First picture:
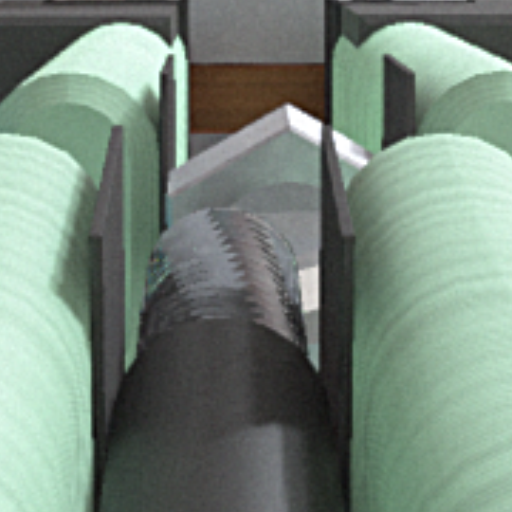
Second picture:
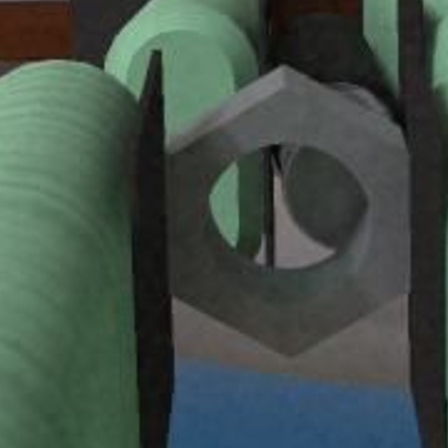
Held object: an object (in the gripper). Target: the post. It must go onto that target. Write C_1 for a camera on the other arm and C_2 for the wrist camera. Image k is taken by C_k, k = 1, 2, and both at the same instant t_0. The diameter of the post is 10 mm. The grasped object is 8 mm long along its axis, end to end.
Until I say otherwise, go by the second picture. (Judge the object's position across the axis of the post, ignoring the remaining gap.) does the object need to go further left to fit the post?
no

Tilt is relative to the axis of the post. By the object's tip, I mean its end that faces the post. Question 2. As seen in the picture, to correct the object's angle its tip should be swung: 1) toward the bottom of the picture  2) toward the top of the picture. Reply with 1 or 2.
1

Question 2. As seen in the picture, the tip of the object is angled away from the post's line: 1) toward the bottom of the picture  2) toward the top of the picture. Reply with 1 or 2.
2

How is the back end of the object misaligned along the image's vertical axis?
Tilted down
